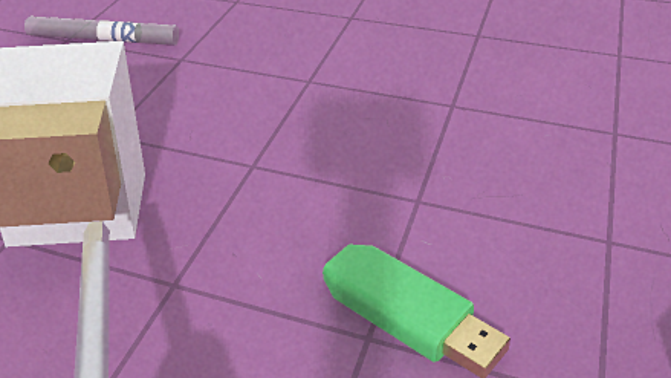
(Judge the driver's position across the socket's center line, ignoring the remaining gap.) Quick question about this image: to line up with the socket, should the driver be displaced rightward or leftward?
It should be displaced leftward.
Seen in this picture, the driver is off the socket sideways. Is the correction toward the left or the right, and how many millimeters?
Toward the left, 12.6 mm
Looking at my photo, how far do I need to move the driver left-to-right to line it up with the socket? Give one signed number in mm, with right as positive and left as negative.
-12.6 mm
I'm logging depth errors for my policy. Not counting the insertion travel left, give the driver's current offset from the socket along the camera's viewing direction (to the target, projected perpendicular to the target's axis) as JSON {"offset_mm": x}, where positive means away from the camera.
{"offset_mm": 4.6}
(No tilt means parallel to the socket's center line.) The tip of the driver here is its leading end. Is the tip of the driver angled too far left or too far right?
Too far left
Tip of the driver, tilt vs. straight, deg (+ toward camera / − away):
-14°
